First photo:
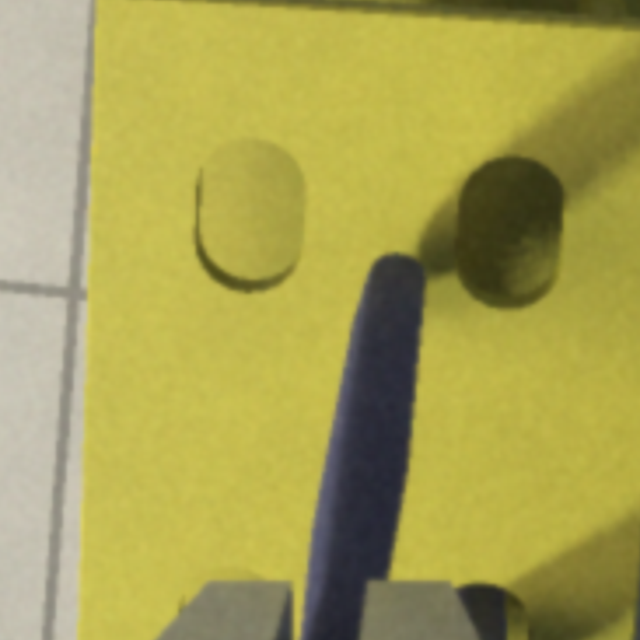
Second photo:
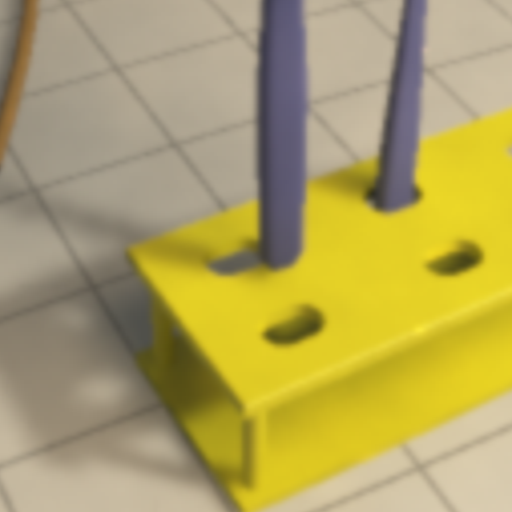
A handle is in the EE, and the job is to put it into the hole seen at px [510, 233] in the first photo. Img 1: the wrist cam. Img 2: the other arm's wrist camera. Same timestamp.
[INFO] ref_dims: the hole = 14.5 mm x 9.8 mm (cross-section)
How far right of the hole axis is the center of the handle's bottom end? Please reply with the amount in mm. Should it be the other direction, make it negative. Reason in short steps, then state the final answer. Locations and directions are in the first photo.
Leading end at (390, 292), hole at (510, 233)
Gap along the axis ≈ 3.9 mm
Pushed straight in, it lands at (391, 278)
Its miss has a component of 118.3 px left
Scale that way ≈ 11.14 px/mm
Offset = 118.3 / 11.14 = 10.6 mm
Final answer: -10.6
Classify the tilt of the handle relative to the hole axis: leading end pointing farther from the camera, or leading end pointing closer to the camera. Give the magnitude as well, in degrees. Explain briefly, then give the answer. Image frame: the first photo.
Leading end at (390, 292)
50 mm back along its center line: (358, 511)
If it were straight, that would be at (368, 537)
The difference has a component of 26.5 px closer to the camera
At about 14.01 px/mm, that's 26.5 / 14.01 = 1.9 mm
Its rear end leans asin(1.9 / 50) = 2° that way, so its leading end points farther from the camera
Final answer: Farther, 2 deg
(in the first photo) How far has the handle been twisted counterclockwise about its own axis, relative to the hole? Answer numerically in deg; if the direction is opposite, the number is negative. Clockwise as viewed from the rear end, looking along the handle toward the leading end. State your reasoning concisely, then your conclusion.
Across its leading end, its midline runs from (373, 287) to (407, 297)
Matched to the hole, that would run from (373, 291) to (408, 294)
So it's rolled about 13° clockwise
Final answer: -13
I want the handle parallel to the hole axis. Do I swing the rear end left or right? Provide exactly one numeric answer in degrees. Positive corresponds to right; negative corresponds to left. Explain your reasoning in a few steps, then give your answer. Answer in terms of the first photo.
Leading end at (390, 292)
50 mm back along its center line: (358, 511)
If it were straight, that would be at (368, 537)
The difference has a component of 10.1 px left
At about 15.16 px/mm, that's 10.1 / 15.16 = 0.7 mm
Its rear end leans asin(0.7 / 50) = 1° that way, so its leading end points right
Final answer: 1
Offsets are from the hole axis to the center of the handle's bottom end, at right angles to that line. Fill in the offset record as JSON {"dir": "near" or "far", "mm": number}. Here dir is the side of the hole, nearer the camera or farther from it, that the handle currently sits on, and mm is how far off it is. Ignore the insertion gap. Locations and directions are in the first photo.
{"dir": "far", "mm": 4.3}
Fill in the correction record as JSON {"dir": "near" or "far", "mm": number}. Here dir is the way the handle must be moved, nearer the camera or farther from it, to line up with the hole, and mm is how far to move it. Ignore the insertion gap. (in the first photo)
{"dir": "near", "mm": 4.3}
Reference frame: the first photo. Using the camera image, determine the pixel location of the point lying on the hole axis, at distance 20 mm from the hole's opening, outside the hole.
(516, 307)
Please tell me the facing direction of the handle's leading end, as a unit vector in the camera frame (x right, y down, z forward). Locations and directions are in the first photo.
[0.02, -0.20, 0.98]
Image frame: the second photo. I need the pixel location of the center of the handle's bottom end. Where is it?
(281, 264)
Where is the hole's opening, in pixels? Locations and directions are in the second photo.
(236, 256)
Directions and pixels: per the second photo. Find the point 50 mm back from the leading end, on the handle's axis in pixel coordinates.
(282, 77)
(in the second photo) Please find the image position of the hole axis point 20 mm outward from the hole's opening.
(236, 187)
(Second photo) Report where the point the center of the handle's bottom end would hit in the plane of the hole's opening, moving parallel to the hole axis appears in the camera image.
(280, 277)
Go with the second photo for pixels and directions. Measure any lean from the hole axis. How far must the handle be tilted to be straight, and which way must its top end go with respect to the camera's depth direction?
2 degrees, top end away from the camera
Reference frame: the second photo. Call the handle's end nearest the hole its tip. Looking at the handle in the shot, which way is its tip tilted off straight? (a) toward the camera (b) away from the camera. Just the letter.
b
